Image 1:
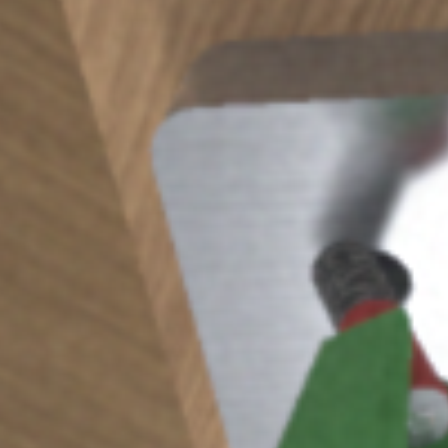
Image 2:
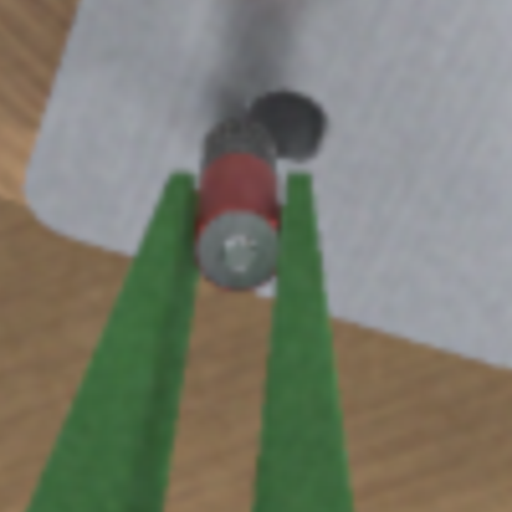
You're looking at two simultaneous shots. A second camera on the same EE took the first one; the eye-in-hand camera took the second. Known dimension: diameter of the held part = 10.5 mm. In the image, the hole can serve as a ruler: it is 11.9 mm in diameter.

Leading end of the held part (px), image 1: [342, 269]
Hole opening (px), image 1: [375, 282]
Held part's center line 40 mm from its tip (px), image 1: [410, 402]
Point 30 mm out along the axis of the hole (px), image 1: [351, 396]
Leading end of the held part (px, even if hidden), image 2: [238, 153]
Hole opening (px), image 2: [284, 128]
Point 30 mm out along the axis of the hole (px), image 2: [271, 262]
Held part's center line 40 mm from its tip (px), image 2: [239, 240]
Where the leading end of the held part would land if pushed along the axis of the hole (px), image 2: [240, 137]
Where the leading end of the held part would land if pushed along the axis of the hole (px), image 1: [346, 256]
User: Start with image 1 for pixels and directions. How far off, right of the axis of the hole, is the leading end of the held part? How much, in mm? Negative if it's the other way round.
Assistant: -5.5
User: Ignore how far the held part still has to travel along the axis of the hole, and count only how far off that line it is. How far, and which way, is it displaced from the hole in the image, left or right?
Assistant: 5.5 mm left
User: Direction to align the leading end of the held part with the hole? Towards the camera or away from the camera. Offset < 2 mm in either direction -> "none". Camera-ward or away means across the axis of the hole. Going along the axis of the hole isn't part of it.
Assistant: Away
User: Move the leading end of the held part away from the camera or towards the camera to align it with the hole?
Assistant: Away
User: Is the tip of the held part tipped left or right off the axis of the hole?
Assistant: Left
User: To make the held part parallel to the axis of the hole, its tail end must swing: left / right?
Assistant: Left
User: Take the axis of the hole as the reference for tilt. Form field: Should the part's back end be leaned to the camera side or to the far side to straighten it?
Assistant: The back end should be leaned 10° to the far side.
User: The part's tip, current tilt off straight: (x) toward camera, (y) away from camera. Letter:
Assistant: y
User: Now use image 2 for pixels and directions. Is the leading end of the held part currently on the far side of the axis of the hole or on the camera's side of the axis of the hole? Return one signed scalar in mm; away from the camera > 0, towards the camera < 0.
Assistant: 2.6
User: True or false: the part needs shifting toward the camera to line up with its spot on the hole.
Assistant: True
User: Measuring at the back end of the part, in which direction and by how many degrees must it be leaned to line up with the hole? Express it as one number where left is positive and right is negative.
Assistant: +2°
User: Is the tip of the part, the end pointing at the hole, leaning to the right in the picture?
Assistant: No
